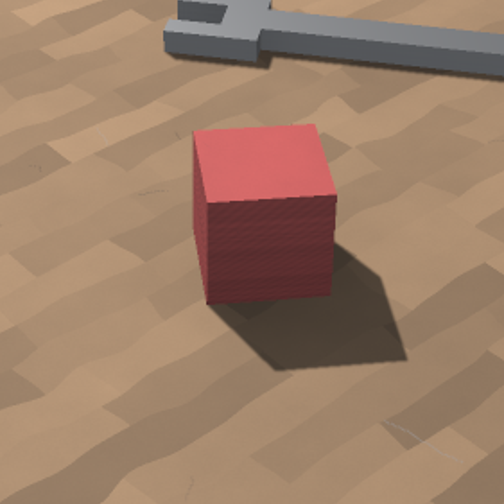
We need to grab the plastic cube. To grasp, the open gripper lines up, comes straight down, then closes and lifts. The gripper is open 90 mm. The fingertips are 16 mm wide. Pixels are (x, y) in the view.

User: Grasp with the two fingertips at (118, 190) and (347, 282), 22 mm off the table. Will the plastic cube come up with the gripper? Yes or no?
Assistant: No
